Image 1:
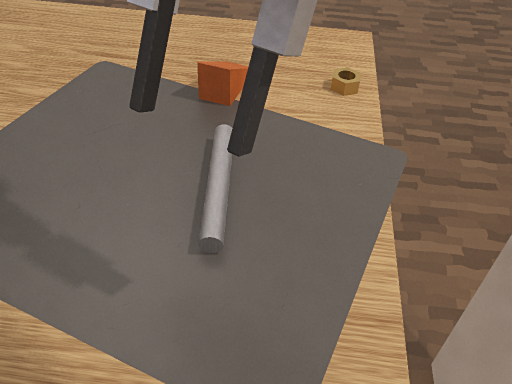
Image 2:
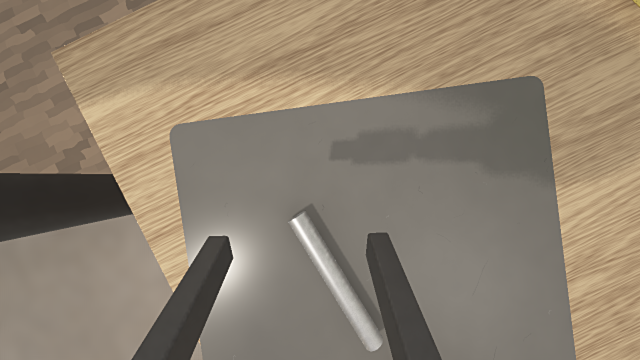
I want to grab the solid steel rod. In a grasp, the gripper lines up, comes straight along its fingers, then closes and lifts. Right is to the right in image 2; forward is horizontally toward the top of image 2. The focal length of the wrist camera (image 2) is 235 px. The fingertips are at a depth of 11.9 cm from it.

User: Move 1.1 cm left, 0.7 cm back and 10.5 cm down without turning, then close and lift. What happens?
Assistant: It slips out of the fingers as they lift.
